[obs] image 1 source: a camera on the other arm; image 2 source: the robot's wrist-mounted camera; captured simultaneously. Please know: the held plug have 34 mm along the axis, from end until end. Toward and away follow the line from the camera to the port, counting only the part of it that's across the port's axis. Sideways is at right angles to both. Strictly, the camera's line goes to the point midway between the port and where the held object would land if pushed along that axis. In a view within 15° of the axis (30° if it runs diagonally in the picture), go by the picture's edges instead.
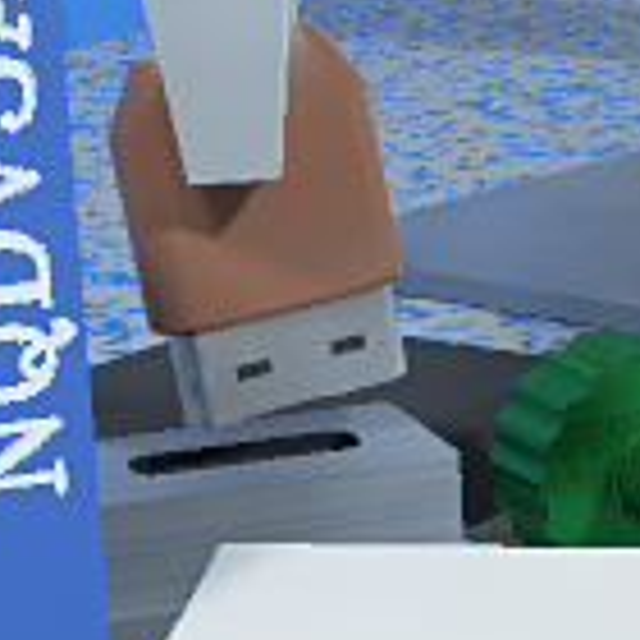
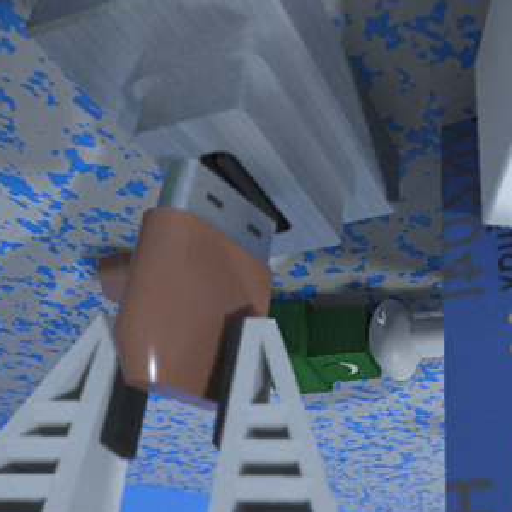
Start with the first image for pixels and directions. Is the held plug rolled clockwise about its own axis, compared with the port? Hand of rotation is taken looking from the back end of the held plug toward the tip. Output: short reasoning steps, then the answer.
Across its tip, its midline runs from (192, 428) to (402, 370)
Matched to the port, that would run from (188, 426) to (406, 371)
So it's rolled about 6° counterclockwise
Answer: No
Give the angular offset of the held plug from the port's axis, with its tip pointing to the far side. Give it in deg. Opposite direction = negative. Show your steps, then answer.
If it were straight, the held plug would be seen about 74° from end-on
It's seen about 80° from end-on
Its back end leans 80 - 74 = 6° to the far side, so its tip points to the near side
Answer: -6
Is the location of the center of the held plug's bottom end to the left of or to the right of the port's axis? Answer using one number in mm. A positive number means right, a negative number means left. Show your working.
Tip at (298, 399), port at (244, 452)
Gap along the axis ≈ 4.4 mm
Pushed straight in, it lands at (300, 444)
Its miss has a component of 57.2 px right
Scale that way ≈ 10.85 px/mm
Offset = 57.2 / 10.85 = 5.3 mm
Answer: 5.3
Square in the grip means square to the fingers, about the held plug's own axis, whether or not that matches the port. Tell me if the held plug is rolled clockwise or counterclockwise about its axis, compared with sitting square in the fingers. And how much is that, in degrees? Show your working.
Across its tip, its midline runs from (192, 428) to (402, 370)
Square in the fingers, that would run from (185, 420) to (413, 378)
So it's rolled about 26° counterclockwise
Answer: Counterclockwise, 26°
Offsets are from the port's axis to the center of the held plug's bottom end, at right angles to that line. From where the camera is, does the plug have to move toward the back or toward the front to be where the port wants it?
front
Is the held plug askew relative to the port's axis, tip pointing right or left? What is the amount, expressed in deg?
Right, 8°
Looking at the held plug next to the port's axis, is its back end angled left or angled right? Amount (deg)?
Left, 8°
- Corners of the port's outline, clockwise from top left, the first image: (120, 458), (346, 427), (369, 446), (137, 478)
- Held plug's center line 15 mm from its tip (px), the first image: (264, 241)
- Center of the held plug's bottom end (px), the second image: (226, 196)
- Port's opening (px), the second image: (248, 196)
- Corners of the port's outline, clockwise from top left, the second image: (192, 156), (228, 147), (296, 230), (264, 236)
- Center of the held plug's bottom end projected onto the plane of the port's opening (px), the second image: (229, 175)
